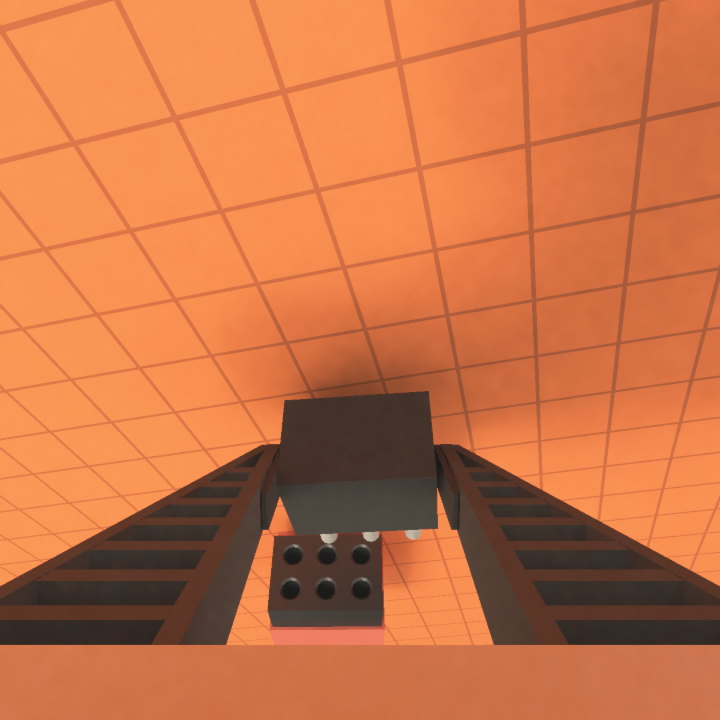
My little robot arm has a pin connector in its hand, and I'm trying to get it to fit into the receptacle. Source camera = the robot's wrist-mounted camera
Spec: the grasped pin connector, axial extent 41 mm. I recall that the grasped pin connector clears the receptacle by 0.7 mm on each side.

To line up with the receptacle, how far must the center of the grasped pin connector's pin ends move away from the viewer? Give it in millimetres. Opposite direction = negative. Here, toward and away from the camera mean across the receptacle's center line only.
+1.5
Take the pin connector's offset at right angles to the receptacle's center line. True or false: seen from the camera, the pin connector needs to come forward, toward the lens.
False
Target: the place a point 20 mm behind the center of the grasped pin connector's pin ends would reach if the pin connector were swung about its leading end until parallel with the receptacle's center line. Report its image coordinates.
[372, 479]
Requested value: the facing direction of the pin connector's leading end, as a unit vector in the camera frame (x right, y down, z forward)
[0.10, 0.65, 0.75]
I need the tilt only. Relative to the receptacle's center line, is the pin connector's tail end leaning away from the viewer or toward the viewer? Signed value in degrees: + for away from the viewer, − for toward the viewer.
0
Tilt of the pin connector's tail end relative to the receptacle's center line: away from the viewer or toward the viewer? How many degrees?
0°
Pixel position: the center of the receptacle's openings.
[326, 571]
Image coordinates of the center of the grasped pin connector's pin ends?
[370, 514]
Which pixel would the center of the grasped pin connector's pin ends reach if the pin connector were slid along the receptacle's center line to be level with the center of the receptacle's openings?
[369, 573]
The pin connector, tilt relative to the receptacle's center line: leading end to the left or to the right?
Right
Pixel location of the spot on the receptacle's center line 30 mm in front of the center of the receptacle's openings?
[322, 532]
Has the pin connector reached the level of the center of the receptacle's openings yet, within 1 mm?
No
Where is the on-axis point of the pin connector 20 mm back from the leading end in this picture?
[364, 479]
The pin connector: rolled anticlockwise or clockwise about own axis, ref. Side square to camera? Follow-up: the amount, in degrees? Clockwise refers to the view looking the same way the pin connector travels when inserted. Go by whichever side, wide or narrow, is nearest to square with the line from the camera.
10° clockwise
